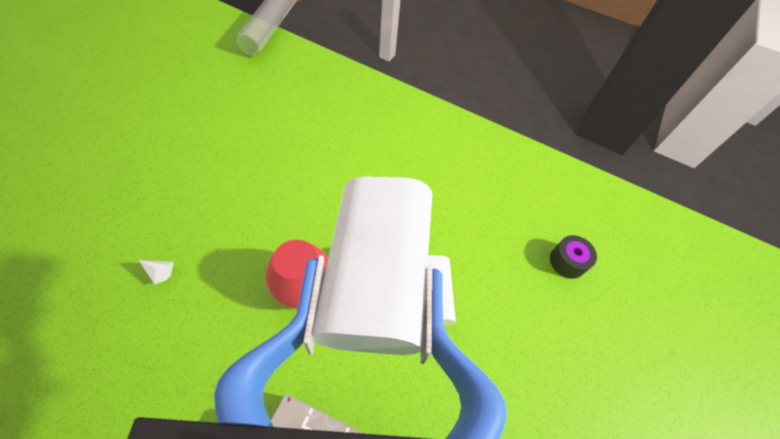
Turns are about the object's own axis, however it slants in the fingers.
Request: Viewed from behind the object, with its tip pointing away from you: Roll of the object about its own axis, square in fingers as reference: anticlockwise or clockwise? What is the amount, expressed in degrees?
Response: anticlockwise, 10°

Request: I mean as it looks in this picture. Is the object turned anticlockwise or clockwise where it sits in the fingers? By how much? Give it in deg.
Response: anticlockwise, 10°

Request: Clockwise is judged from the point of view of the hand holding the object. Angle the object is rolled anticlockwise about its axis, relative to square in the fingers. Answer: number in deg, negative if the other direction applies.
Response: 10

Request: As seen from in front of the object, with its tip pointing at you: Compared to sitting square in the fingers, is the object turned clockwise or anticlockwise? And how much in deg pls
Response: clockwise, 10°
